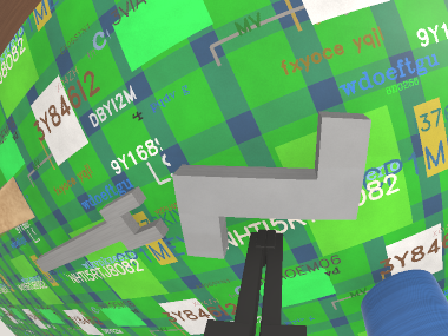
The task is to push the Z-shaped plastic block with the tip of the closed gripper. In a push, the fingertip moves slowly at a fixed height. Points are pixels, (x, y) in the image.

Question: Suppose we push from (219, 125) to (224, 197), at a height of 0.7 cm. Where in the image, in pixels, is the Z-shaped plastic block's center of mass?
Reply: (266, 192)

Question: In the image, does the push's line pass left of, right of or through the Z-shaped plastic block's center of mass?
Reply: Left of it

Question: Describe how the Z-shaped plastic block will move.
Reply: It slides, and turns counterclockwise by about 20° (seen from above).
